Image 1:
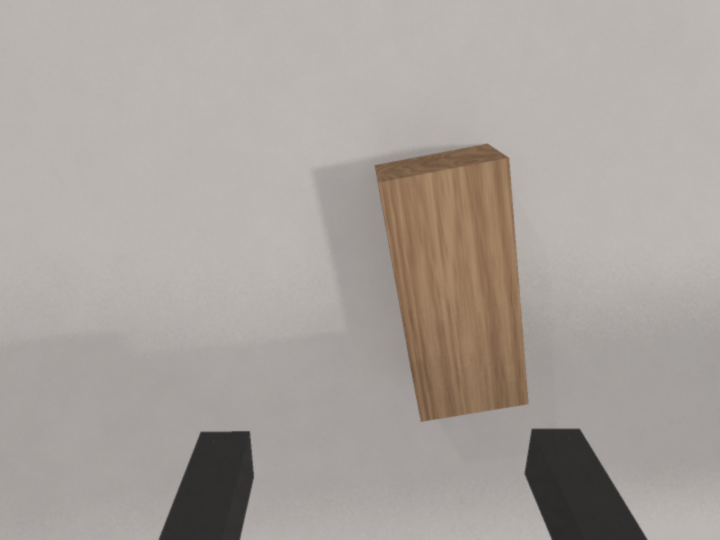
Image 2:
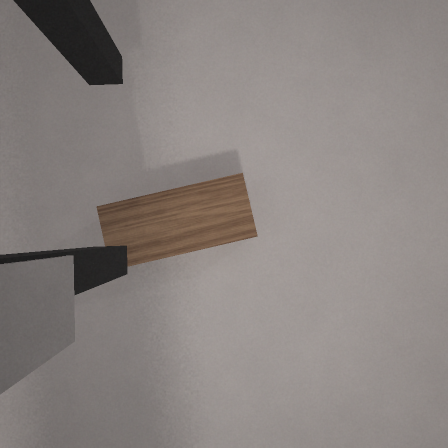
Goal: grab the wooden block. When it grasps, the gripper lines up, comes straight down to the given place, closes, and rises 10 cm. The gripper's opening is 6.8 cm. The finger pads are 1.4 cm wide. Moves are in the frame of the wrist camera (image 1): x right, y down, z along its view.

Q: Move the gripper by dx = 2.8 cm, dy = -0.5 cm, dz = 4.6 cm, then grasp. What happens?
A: It's held firmly, and lifts cleanly.

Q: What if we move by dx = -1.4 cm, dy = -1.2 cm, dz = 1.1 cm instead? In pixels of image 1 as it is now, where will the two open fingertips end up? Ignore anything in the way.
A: (207, 395) and (462, 394)
